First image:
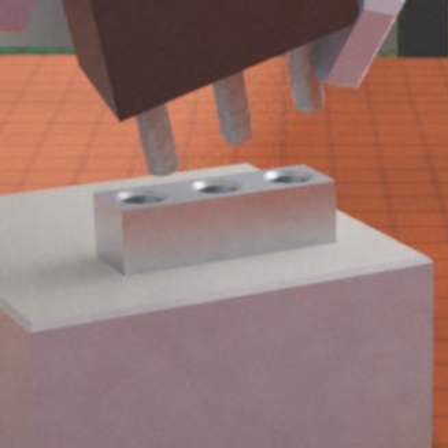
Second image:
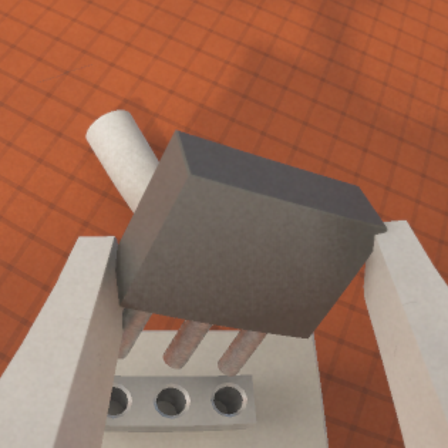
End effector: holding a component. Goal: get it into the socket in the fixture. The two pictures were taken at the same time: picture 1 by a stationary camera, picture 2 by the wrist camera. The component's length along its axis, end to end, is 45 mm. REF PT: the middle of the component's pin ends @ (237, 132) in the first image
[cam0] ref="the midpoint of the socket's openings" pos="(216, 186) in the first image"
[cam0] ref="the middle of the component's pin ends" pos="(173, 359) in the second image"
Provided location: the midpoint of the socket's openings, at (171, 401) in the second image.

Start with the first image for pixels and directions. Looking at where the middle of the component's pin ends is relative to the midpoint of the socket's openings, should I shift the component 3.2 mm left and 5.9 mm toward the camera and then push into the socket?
No. That move goes the wrong way. Tilt the component's upper end 6 deg right and 31 deg away from the camera, pivoting on its tip. Shift the component 3.2 mm left and 5.9 mm away from the camera. Then guide it straight in.
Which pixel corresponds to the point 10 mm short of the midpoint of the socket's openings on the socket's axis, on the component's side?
(214, 122)
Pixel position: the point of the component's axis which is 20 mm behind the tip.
(219, 31)
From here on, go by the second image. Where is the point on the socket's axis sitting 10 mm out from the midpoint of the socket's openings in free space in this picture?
(177, 392)
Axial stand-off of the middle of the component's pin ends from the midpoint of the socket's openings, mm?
9.8 mm
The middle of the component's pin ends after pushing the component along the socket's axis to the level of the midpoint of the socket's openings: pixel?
(168, 370)
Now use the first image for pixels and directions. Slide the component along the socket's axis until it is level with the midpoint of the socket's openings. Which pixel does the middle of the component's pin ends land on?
(238, 196)
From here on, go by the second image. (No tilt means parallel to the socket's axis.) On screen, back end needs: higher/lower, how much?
Lower, 26°
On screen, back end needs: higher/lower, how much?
Lower, 26°
